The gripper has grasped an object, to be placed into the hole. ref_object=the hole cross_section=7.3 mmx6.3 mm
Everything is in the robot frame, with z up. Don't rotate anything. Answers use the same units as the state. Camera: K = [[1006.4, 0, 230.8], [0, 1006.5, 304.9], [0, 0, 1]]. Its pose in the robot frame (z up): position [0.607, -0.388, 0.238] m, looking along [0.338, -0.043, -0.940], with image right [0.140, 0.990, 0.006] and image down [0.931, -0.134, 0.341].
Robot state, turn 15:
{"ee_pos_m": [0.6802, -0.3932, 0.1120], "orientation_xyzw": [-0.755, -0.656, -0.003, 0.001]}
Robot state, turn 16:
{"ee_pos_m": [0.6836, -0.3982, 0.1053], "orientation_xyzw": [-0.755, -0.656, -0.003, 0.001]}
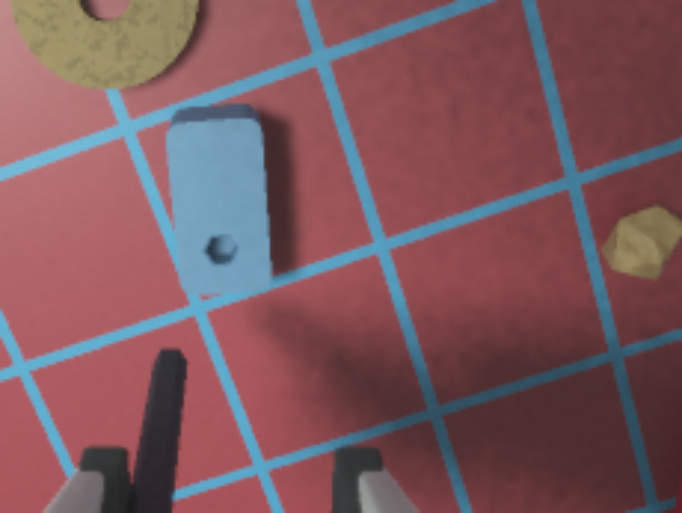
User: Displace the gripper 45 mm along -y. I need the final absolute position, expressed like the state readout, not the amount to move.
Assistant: [0.6836, -0.4432, 0.1053]
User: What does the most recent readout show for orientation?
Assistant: [-0.755, -0.656, -0.003, 0.001]
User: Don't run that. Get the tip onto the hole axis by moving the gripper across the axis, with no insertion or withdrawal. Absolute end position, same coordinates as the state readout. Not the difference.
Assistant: [0.6737, -0.3869, 0.1053]
